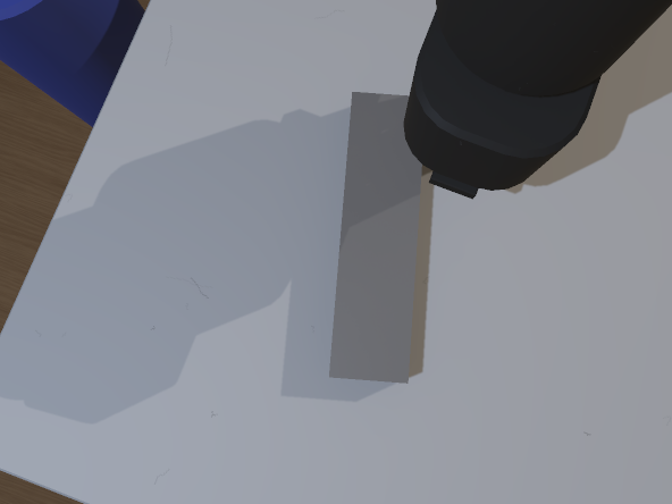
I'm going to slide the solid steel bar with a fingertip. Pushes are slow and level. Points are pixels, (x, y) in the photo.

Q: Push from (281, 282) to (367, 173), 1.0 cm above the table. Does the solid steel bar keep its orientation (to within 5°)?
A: No
